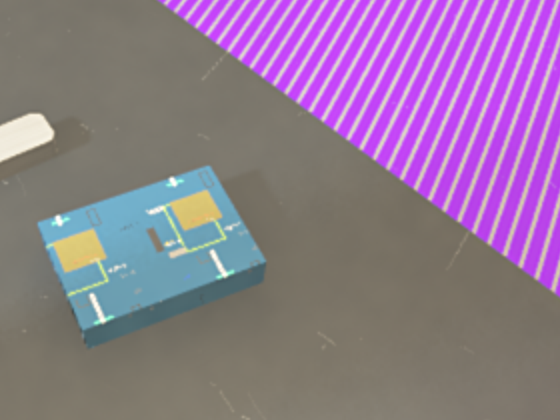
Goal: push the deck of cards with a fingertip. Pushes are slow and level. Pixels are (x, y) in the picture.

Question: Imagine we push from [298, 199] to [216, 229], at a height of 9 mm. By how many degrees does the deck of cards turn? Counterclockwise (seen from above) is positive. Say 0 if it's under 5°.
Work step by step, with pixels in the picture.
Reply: In the picture, it goes mostly left.
The center of mass is at [151, 252].
The push's line passes through the center of mass.
Pushing left, through the center of mass, slides it with almost no turn.
Answer: 0
